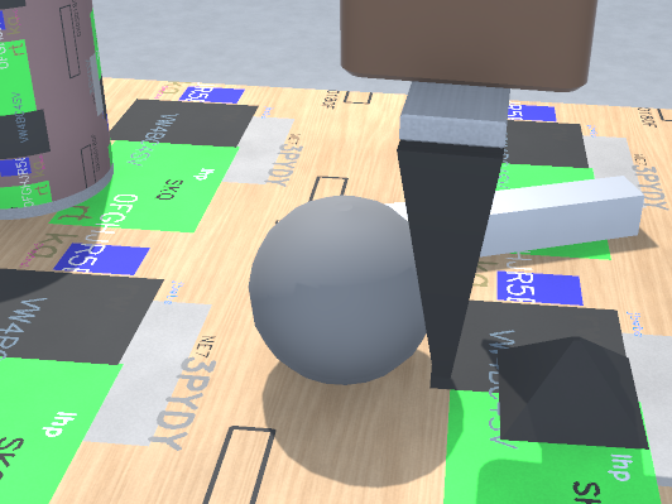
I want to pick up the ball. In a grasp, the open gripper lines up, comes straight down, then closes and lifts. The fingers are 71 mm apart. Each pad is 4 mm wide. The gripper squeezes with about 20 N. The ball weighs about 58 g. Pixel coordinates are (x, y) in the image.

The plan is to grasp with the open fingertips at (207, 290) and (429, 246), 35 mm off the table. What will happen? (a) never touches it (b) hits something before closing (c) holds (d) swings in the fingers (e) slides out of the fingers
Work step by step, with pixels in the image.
Way in: clear.
The fingers overlap it by 22 mm from their tips.
Width at the pads: 54 mm
Once gripped, the pads press on it about 15° from head-on.
Weight: about 58 g
Center of mass: (343, 289), 4 mm horizontally from the middle of where it's gripped
The pads can hold that.
Answer: c
